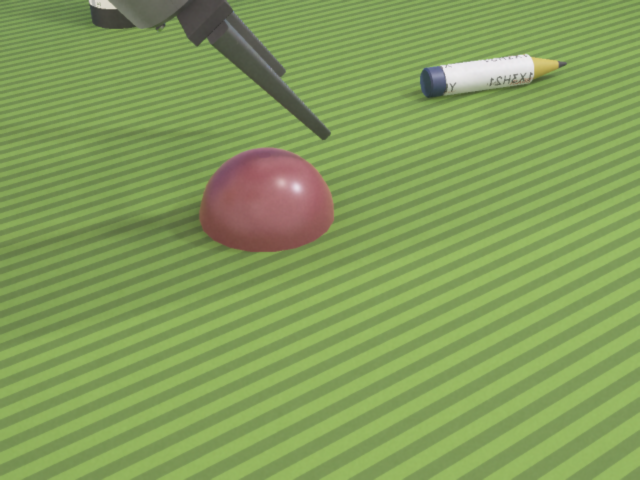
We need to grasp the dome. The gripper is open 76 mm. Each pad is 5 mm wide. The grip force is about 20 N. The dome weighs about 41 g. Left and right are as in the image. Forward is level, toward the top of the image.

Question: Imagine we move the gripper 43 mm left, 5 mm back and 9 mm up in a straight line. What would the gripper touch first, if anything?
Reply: Nothing
